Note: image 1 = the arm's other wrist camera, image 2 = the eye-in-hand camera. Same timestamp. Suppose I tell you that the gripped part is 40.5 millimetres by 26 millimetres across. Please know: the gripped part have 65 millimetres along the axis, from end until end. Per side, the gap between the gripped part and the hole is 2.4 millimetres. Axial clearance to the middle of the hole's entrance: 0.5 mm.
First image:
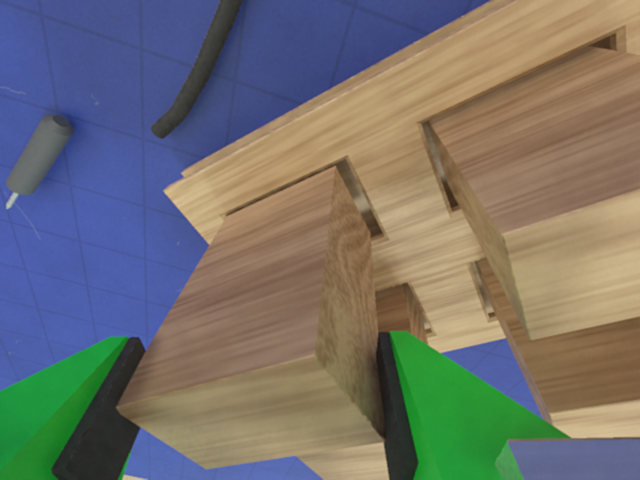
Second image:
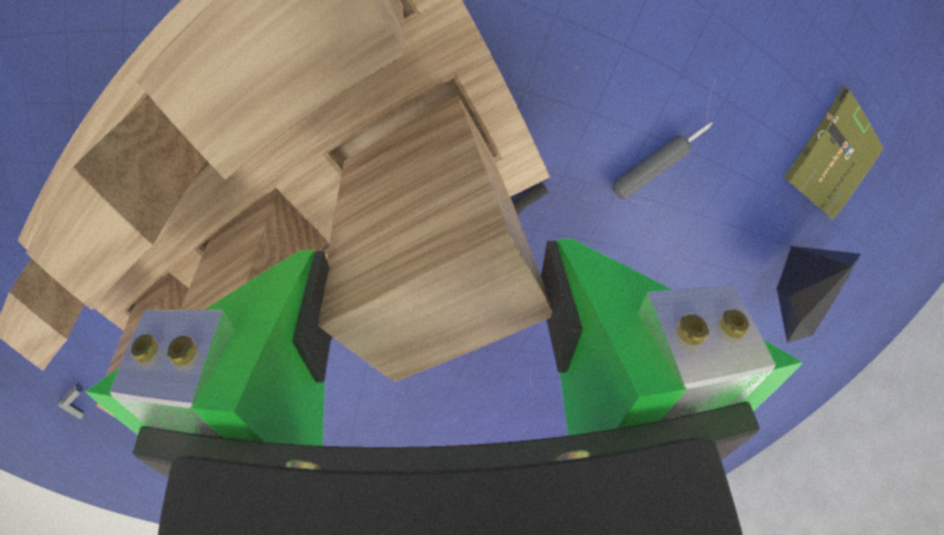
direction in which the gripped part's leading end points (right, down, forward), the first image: [0.08, -0.58, 0.81]
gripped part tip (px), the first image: (298, 224)

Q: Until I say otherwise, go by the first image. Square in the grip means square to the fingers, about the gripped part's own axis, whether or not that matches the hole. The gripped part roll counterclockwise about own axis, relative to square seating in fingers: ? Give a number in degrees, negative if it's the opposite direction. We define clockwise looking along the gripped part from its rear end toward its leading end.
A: 27
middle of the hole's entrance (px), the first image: (304, 227)

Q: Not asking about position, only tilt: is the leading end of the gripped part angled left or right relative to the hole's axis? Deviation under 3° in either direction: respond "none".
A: none
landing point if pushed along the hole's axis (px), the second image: (420, 158)
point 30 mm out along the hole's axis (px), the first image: (290, 289)
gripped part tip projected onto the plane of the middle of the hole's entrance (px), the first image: (298, 223)
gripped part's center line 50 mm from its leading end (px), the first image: (266, 351)
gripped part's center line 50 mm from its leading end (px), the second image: (433, 269)
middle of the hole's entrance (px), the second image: (413, 154)
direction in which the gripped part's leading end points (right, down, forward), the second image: [-0.15, -0.67, 0.72]

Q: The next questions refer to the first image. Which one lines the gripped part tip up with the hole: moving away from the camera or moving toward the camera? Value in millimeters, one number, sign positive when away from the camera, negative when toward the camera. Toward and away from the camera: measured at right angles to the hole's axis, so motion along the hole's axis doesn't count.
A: 1.1
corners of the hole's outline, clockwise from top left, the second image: (327, 154), (454, 79), (498, 157), (381, 219)

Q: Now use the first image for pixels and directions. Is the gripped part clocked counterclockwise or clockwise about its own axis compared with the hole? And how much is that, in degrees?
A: 0°
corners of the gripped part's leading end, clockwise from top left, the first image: (226, 216), (335, 165), (370, 232), (269, 270)
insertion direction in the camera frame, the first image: [0.08, -0.58, 0.81]
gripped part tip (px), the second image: (420, 159)

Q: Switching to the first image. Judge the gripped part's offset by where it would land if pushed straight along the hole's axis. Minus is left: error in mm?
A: -2.3 mm

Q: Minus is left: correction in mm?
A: 2.3 mm
